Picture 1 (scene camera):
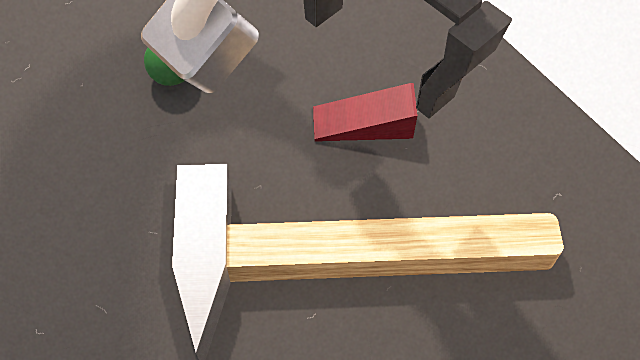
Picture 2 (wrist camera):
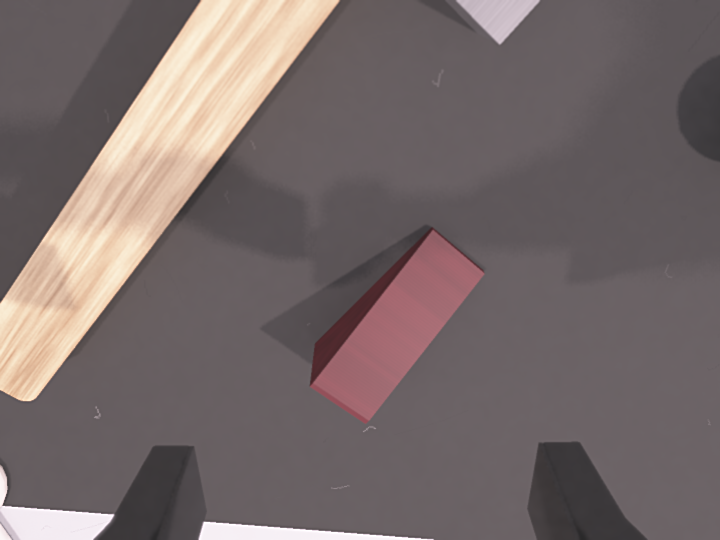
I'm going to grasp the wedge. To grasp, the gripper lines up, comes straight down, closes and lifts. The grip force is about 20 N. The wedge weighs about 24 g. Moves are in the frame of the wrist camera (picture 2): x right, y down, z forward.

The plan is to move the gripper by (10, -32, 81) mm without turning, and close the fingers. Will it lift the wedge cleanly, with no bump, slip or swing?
Yes
